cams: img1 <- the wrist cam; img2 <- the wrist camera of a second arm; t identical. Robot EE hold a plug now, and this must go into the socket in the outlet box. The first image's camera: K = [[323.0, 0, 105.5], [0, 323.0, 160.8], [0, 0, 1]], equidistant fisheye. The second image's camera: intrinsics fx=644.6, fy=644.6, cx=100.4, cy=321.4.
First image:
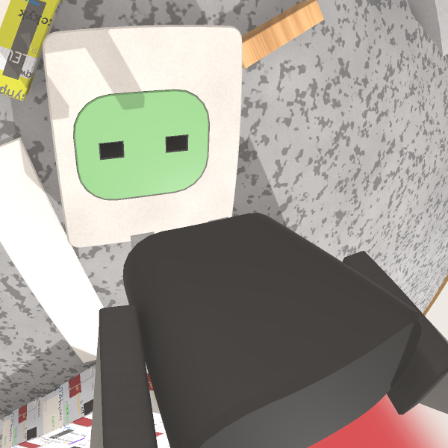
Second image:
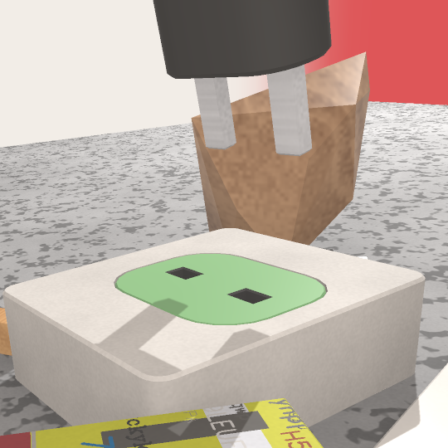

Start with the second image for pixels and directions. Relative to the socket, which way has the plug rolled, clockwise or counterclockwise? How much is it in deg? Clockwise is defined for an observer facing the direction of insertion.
2 deg counterclockwise
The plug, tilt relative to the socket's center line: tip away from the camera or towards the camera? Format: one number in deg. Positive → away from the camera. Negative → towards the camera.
8
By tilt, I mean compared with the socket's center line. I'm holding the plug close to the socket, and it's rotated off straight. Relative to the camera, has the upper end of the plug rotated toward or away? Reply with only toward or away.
toward
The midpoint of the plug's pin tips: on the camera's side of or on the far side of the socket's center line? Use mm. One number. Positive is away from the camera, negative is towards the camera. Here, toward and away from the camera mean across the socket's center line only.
13.6
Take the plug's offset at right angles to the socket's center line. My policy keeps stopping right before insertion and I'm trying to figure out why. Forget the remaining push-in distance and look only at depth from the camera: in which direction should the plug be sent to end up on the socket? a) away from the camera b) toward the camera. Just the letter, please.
b
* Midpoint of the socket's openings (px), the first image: [145, 146]
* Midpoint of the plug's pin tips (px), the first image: [181, 232]
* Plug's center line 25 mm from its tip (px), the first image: [217, 276]
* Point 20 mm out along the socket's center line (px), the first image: [161, 170]
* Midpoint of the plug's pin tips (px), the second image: [255, 149]
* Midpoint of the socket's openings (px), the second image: [214, 283]
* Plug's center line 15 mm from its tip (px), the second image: [246, 82]
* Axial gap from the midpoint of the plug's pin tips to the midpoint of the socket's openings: 27.3 mm
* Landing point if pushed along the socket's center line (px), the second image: [255, 264]
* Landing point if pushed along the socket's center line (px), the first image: [156, 189]
